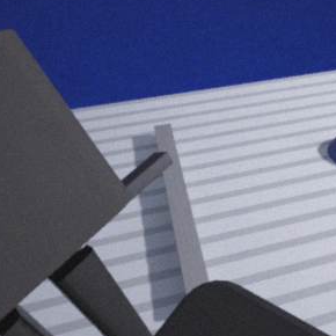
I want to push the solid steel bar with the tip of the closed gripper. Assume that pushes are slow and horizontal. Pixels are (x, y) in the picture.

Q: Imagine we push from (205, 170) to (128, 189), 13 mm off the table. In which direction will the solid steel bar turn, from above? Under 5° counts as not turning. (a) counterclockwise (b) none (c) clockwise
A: a
